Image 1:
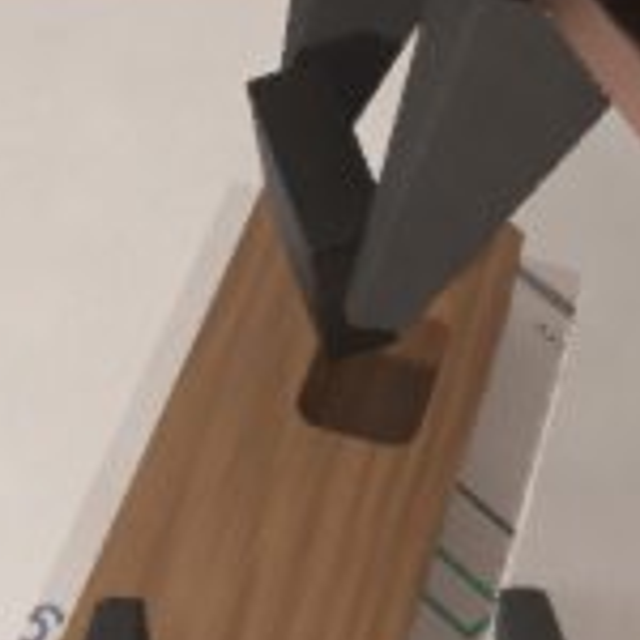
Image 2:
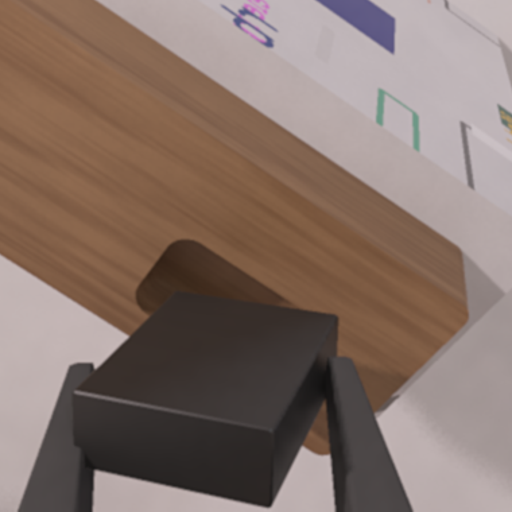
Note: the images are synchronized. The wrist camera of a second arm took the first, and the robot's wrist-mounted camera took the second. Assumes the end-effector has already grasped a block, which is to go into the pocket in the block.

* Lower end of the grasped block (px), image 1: (333, 274)
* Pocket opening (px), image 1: (382, 346)
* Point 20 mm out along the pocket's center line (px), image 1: (393, 249)
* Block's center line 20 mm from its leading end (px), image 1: (323, 197)
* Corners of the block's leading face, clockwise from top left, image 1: (269, 209), (340, 187), (400, 341), (326, 366)
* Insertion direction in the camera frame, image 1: [-0.06, 0.64, 0.76]
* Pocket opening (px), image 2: (235, 319)
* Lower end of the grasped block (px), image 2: (253, 334)
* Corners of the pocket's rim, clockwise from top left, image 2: (180, 229), (346, 338), (285, 403), (126, 301)
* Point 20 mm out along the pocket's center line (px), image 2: (211, 403)
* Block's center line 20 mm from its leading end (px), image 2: (203, 401)
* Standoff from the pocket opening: 11.6 mm
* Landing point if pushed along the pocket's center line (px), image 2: (264, 289)
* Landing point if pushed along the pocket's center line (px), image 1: (329, 329)

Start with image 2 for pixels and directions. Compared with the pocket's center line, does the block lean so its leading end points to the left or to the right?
Right

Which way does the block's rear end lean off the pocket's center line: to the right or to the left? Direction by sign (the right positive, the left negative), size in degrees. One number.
-12

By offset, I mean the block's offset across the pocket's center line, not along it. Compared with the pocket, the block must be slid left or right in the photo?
Left

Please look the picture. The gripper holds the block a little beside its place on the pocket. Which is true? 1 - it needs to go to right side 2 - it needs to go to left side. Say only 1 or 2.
2

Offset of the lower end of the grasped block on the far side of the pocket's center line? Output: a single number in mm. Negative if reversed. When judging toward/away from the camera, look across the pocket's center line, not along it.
-6.9

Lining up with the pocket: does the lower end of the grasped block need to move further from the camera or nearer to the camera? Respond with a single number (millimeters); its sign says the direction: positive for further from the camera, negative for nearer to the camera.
6.9

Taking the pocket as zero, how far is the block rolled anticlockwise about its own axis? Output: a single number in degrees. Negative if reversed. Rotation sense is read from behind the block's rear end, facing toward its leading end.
35

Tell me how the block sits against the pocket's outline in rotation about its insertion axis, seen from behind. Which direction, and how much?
Counterclockwise, 35 degrees

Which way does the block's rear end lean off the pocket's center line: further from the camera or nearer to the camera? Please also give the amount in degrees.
Nearer, 8°

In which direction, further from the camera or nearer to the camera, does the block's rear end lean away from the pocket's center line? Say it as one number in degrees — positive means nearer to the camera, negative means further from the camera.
8

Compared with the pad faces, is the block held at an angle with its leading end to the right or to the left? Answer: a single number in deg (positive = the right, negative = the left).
21

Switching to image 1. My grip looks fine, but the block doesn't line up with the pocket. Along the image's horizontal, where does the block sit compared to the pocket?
To the left of it.

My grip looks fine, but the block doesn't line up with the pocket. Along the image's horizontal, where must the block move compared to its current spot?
To the right of it.

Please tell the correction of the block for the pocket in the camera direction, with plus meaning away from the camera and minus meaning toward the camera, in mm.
-2.0 mm

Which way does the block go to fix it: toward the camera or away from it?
Toward the camera, 2.0 mm.

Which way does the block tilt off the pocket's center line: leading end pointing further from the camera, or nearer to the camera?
Further
